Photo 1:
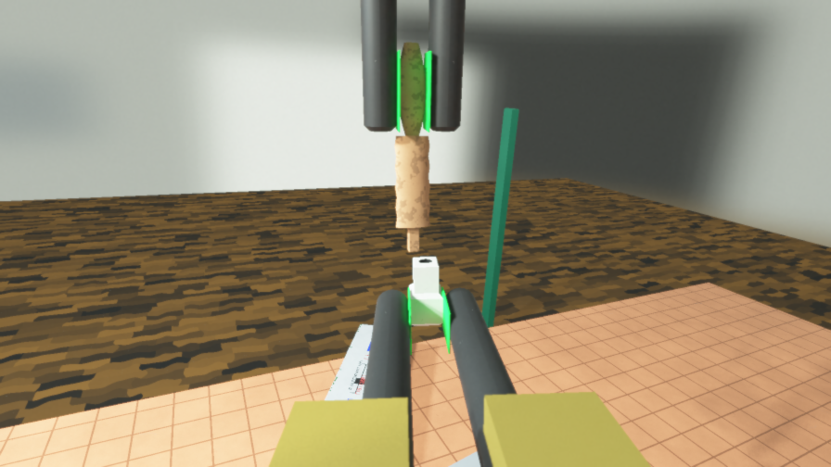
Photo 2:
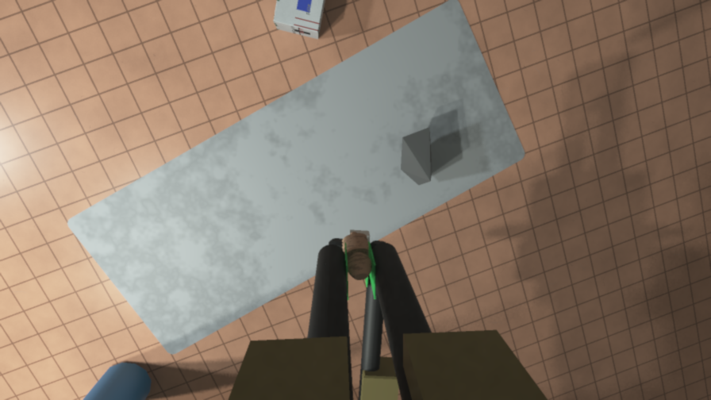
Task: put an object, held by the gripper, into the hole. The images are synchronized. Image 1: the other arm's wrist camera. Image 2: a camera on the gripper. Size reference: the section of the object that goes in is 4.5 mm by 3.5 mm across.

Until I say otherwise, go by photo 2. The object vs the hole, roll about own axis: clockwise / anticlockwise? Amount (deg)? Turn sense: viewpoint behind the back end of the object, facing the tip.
Can't tell exactly from this view: probably between 6° clockwise and 26° anticlockwise. A closer look or another angle would help.

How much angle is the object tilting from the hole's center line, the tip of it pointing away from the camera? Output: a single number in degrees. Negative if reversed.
+6

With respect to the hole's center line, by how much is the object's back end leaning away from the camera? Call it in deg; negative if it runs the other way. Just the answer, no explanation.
-6

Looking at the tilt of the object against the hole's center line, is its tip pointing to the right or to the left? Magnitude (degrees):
Left, 1°

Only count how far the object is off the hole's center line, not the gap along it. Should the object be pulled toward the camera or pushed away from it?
pushed

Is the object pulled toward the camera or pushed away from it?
pulled
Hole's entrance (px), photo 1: (425, 261)
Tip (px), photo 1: (413, 251)
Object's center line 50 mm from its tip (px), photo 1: (412, 116)
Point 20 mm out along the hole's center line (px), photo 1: (425, 208)
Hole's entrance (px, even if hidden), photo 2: (360, 252)
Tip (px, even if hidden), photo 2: (354, 235)
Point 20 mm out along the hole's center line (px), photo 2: (361, 265)
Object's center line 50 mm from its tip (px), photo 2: (358, 258)
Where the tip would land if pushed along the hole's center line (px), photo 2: (354, 235)
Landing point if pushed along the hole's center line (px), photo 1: (413, 251)
